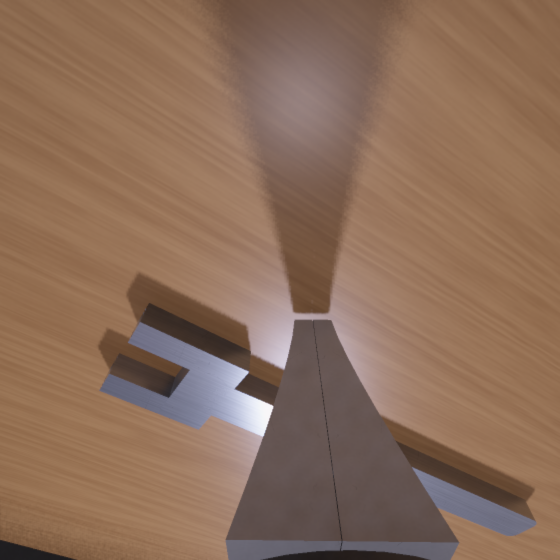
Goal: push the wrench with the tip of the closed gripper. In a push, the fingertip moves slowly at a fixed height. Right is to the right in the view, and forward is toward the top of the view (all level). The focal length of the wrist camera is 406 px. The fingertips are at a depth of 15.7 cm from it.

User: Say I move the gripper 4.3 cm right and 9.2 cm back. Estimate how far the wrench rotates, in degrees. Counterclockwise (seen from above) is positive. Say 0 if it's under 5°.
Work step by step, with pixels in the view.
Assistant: The push goes from [312, 325] to [388, 464].
In the view, it goes mostly down.
The center of mass is at [339, 441].
The push's line passes right of the center of mass.
Pushing down, right of the center of mass, turns it clockwise.
Answer: -8
